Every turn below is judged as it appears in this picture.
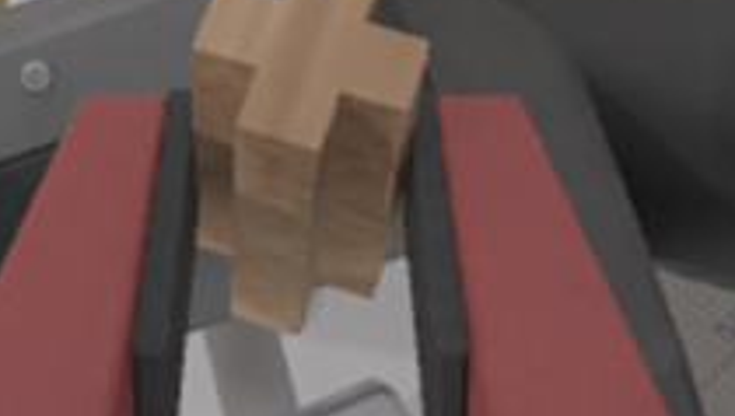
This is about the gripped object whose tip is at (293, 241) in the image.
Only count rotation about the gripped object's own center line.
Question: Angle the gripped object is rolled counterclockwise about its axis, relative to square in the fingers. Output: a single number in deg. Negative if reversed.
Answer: -18
